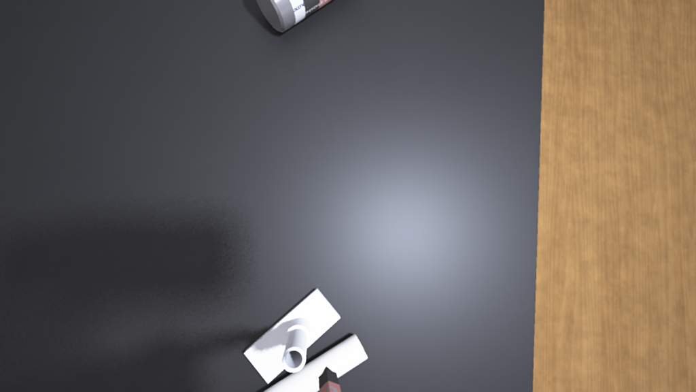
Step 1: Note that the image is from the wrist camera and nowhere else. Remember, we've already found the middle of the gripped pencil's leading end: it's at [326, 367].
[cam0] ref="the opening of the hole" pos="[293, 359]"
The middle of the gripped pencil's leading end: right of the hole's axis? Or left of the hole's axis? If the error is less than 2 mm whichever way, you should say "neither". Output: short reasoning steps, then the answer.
Leading end at [326, 367], hole at [293, 359]
Gap along the axis ≈ 34.5 mm
Pushed straight in, it lands at [324, 342]
Its miss has a component of 29.4 px right
Scale that way ≈ 1.8 px/mm
Offset = 29.4 / 1.8 = 16.3 mm
So: right
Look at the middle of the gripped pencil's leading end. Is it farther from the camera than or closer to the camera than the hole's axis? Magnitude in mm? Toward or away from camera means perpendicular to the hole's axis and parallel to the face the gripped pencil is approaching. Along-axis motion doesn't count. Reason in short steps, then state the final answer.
Leading end at [326, 367], hole at [293, 359]
Gap along the axis ≈ 34.5 mm
Pushed straight in, it lands at [324, 342]
Its miss has a component of 17.9 px closer to the camera
Scale that way ≈ 1.91 px/mm
Offset = 17.9 / 1.91 = 9.4 mm
So: 9.4 mm closer
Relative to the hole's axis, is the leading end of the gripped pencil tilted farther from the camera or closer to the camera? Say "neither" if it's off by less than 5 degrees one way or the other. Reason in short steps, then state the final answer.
Leading end at [326, 367]
20 mm back along its center line: [329, 385]
If it were straight, that would be at [328, 388]
The difference has a component of 3.2 px closer to the camera
At about 2.81 px/mm, that's 3.2 / 2.81 = 1.1 mm
Its back end leans asin(1.1 / 20) = 3° that way, so its leading end points farther from the camera
So: neither
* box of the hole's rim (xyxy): [285, 350, 302, 368]
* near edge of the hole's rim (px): [294, 350]
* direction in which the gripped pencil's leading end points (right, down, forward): [-0.12, 0.20, 0.97]
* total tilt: 3 degrees
